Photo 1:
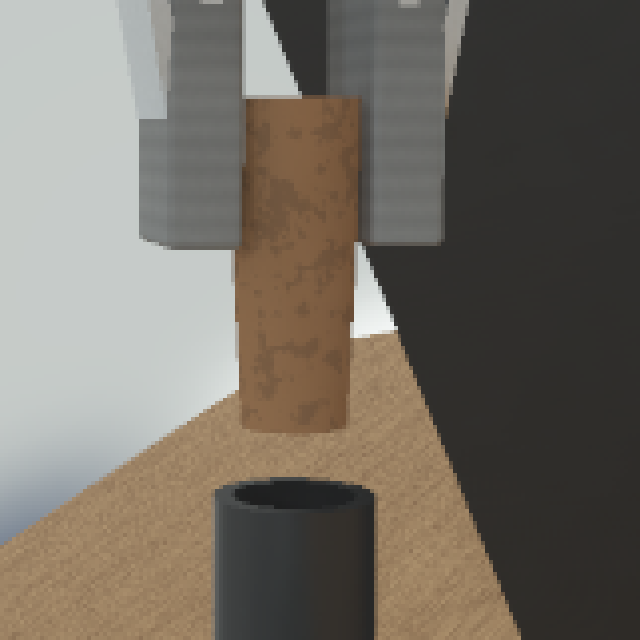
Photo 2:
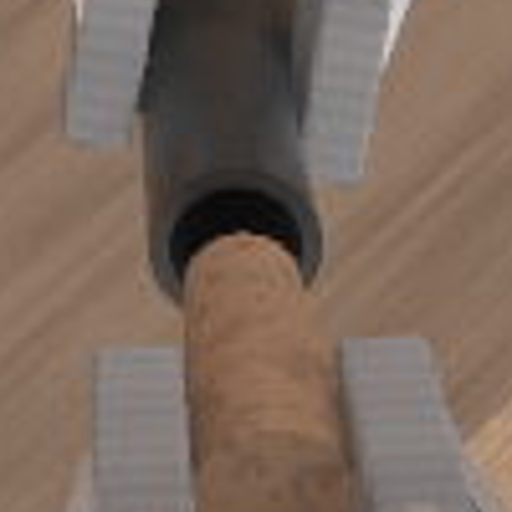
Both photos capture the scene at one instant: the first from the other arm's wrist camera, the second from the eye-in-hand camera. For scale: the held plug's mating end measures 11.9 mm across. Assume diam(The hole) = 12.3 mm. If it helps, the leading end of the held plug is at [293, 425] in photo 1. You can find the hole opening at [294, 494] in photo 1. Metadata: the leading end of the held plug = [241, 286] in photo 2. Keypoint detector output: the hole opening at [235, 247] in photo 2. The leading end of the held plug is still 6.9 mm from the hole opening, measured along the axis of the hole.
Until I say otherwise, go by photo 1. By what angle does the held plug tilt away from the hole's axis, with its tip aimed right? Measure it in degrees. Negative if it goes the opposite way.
0.3
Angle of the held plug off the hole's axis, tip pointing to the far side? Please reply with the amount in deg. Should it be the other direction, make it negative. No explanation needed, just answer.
-0.3
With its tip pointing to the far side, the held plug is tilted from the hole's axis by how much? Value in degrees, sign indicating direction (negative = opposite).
-0.3
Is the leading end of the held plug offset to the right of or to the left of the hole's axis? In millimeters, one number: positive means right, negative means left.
-0.1
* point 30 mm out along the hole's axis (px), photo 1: [296, 187]
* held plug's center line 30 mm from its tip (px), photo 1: [294, 115]
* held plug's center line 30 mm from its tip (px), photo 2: [272, 490]
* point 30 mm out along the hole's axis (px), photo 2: [262, 435]
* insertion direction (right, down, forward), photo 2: [-0.03, -0.29, 0.96]
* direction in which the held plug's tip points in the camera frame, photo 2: [-0.03, -0.30, 0.95]
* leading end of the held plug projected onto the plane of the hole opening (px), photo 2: [236, 248]
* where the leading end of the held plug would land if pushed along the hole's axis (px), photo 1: [293, 494]
